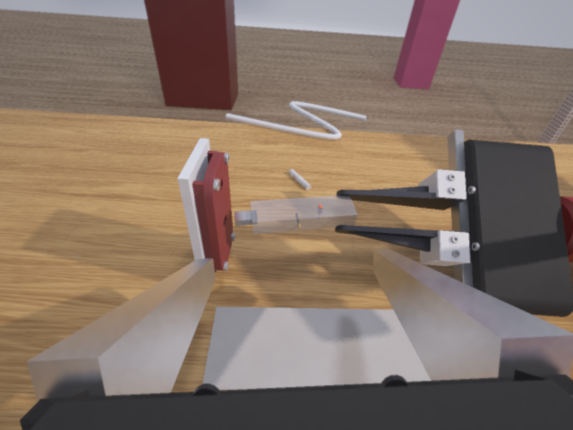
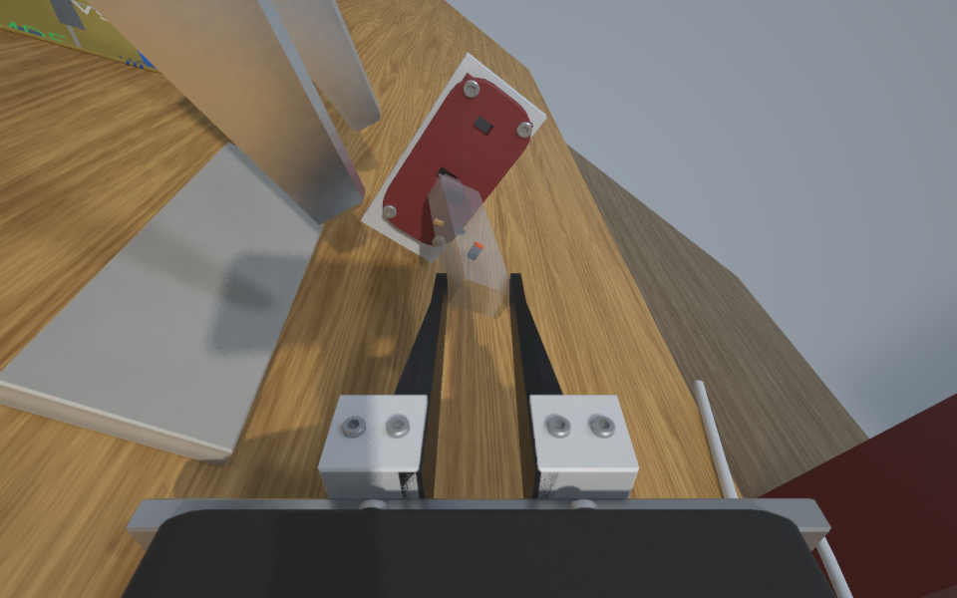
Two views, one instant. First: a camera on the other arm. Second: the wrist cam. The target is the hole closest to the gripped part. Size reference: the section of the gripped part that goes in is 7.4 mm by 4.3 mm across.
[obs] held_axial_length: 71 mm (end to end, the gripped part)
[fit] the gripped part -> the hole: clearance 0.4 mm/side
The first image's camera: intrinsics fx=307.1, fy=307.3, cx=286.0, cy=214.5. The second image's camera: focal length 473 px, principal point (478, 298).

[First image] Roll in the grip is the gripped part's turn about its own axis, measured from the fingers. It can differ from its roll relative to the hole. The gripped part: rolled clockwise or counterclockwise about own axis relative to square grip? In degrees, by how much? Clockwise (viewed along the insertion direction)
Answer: 31 degrees clockwise
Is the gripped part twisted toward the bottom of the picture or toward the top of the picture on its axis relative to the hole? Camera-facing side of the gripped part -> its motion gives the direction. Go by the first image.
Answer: Down
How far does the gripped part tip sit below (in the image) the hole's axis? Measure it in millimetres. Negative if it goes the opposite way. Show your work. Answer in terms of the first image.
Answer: Tip at (234, 218), hole at (225, 221)
Gap along the axis ≈ 5.6 mm
Pushed straight in, it lands at (225, 218)
Its miss has a component of 3.2 px toward the top of the picture
Scale that way ≈ 1.72 px/mm
Offset = 3.2 / 1.72 = 1.9 mm
=> -1.9
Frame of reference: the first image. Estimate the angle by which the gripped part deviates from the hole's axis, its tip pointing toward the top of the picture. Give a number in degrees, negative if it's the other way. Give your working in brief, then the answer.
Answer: Tip at (234, 218)
50 mm back along its center line: (318, 212)
If it were straight, that would be at (320, 224)
The difference has a component of 12.1 px toward the top of the picture
At about 1.68 px/mm, that's 12.1 / 1.68 = 7.2 mm
Its rear end leans asin(7.2 / 50) = 8° that way, so its tip points toward the bottom of the picture
=> -8
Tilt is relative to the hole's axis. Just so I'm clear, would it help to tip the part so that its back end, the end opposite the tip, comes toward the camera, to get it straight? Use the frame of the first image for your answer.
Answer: Yes
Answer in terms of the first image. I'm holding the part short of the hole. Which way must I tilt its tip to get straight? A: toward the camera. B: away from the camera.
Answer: B
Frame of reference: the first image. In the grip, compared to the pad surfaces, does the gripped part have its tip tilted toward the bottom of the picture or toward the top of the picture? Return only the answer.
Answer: Down
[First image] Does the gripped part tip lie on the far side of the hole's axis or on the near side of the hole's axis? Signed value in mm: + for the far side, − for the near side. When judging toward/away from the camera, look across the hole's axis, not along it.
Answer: -0.3
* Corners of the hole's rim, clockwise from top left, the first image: (226, 213), (226, 219), (223, 229), (223, 222)
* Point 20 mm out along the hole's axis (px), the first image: (259, 223)
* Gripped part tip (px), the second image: (450, 181)
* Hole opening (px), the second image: (446, 177)
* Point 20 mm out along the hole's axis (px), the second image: (443, 197)
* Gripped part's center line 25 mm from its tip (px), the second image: (459, 214)
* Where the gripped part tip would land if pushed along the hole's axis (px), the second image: (450, 176)
